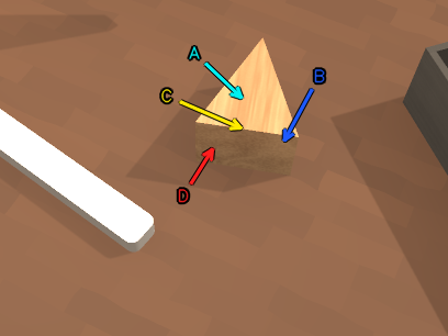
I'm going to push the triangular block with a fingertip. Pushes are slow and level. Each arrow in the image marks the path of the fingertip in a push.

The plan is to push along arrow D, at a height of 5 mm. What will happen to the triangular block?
It slides, and turns clockwise by about 15° (seen from above).
